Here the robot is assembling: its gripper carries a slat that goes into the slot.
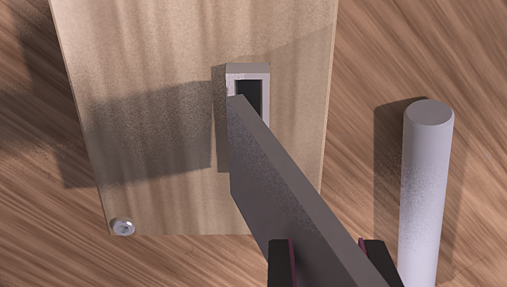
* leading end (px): [235, 146]
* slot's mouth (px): [248, 131]
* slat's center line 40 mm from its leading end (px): [311, 266]
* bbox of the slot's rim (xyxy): [233, 79, 261, 176]
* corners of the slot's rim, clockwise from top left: [233, 80], [261, 79], [261, 175], [237, 176]
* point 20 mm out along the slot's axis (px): [248, 190]
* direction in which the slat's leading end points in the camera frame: [-0.34, -0.50, 0.80]
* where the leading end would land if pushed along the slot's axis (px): [236, 130]
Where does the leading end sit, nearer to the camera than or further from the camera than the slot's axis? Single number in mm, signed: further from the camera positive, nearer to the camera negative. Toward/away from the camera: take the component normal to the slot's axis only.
-0.3
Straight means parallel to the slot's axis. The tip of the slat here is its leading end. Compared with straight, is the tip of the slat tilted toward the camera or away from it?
The tip is tilted 7° away from the camera.
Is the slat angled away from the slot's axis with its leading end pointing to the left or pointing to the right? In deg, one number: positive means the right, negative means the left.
-20
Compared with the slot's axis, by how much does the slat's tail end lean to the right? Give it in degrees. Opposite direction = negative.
20
